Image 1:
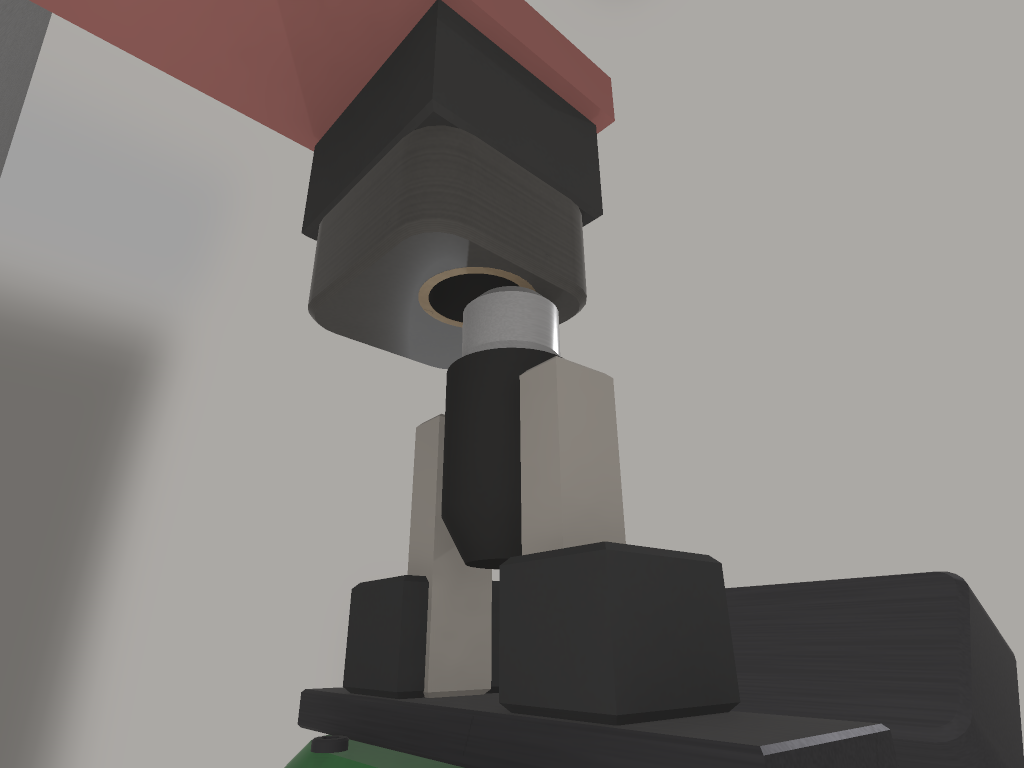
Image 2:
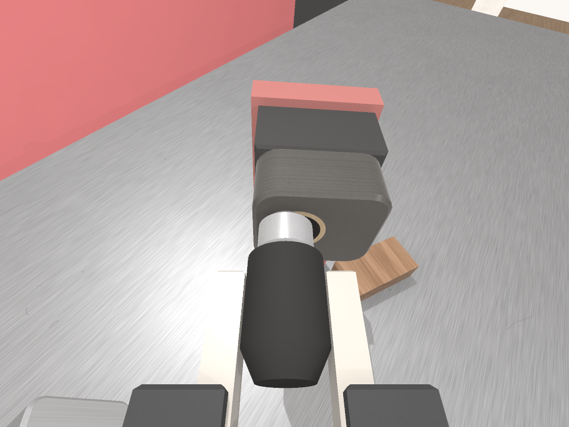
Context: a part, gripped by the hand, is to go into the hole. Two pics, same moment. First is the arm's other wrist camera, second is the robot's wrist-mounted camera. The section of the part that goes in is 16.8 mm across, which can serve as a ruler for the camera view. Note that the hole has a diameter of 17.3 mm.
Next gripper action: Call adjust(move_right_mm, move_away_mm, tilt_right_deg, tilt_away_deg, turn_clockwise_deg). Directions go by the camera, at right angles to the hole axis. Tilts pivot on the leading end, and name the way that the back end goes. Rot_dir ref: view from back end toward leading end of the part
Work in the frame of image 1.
adjust(-5.8, -0.8, 0, 0, 0)
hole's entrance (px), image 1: [478, 300]
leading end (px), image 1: [510, 303]
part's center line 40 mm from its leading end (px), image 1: [512, 533]
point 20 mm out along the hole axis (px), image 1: [476, 406]
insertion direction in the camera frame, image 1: [-0.01, -0.92, 0.39]
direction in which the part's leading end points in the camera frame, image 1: [-0.01, -0.92, 0.39]
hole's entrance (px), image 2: [294, 230]
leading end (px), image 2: [285, 222]
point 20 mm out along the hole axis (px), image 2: [295, 287]
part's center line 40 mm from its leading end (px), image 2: [285, 361]
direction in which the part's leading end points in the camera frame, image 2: [0.00, -0.79, 0.62]
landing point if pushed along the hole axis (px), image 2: [285, 221]
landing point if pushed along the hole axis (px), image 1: [510, 303]
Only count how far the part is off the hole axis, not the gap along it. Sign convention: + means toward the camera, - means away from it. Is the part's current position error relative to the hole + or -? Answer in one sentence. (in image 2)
The error is +.
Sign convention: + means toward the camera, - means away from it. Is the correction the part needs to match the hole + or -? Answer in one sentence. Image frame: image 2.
The correction is -.
